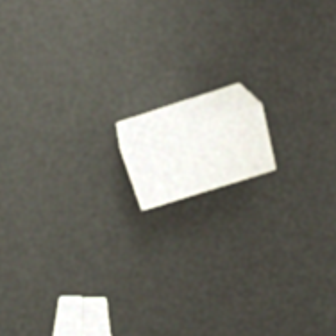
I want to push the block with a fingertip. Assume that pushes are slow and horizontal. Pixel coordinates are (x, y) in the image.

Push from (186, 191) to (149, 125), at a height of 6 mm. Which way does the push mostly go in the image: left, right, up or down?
up

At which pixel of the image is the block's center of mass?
(191, 145)

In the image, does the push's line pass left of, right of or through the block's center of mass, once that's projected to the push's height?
Left of it

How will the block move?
It slides, and turns clockwise by about 35° (seen from above).
